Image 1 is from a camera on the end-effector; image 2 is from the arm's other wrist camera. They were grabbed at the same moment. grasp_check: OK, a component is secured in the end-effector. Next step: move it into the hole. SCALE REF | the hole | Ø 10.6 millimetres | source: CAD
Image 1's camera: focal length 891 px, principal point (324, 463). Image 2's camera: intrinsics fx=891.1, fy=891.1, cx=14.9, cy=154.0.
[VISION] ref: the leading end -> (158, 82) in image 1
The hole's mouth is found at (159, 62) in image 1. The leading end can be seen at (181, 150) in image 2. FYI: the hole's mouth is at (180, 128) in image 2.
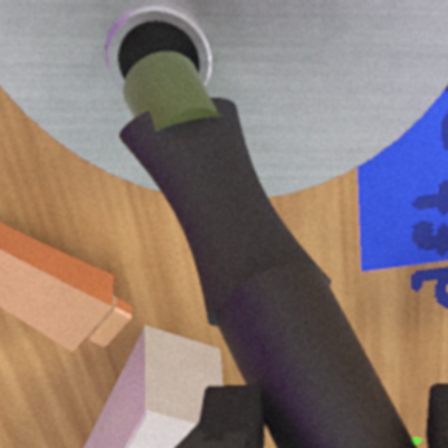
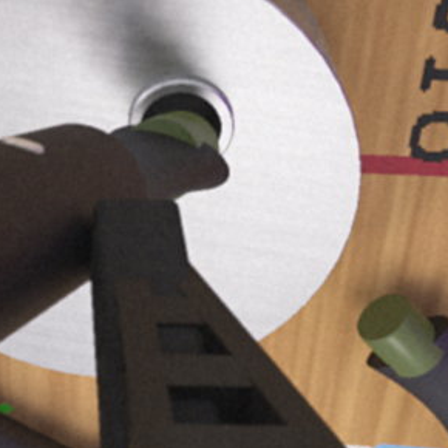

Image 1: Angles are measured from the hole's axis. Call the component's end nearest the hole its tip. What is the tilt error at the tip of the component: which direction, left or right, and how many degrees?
Left, 21°
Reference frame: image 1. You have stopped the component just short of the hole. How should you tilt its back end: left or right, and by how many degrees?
Left, 21°
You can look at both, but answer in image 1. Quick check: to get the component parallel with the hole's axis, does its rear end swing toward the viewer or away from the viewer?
toward
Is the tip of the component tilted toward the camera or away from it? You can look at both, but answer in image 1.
toward
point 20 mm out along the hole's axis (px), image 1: (160, 138)
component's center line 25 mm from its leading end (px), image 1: (234, 230)
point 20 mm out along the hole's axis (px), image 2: (181, 210)
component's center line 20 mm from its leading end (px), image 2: (130, 173)
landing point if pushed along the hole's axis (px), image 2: (181, 128)
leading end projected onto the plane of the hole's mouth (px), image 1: (158, 62)
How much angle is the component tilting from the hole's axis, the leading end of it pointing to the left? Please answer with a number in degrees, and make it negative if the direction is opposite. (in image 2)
-16
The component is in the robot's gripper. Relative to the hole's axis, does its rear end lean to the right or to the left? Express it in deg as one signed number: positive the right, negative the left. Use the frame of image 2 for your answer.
-16
